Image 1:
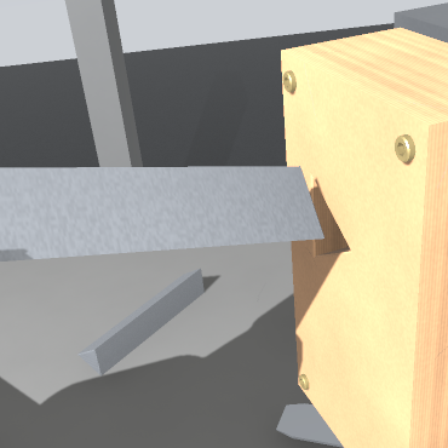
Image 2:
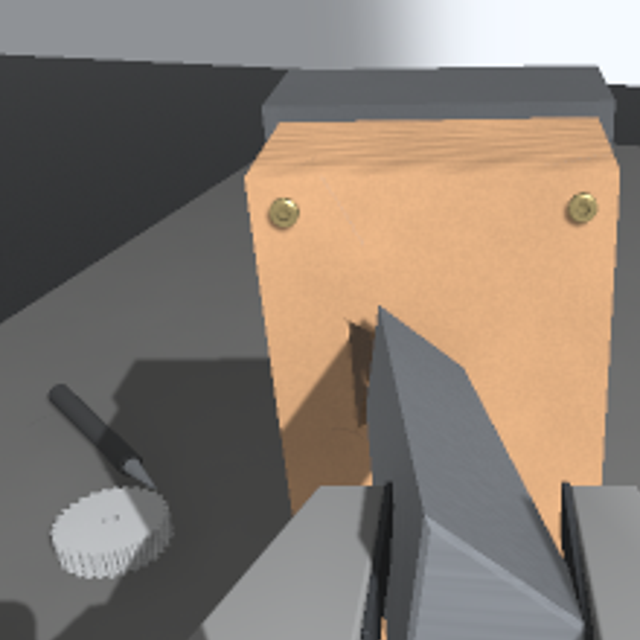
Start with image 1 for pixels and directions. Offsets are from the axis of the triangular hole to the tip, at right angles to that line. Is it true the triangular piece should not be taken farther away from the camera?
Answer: No
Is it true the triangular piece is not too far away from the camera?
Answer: Yes
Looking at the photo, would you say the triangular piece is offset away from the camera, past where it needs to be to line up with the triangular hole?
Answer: No
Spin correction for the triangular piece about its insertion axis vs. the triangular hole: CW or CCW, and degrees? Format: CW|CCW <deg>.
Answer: CCW 10
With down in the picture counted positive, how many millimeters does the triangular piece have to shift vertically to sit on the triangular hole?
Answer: 4 mm
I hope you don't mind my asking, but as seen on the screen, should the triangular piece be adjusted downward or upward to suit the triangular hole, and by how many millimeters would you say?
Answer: Downward, 4 mm
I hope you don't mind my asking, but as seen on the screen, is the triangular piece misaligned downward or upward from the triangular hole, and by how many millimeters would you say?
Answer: Upward, 4 mm
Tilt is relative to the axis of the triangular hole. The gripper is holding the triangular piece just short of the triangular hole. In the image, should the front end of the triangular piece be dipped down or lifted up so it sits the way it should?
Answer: up
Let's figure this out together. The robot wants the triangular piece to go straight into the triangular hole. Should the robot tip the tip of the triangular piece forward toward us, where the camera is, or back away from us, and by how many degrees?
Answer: Forward toward us, 15 degrees.
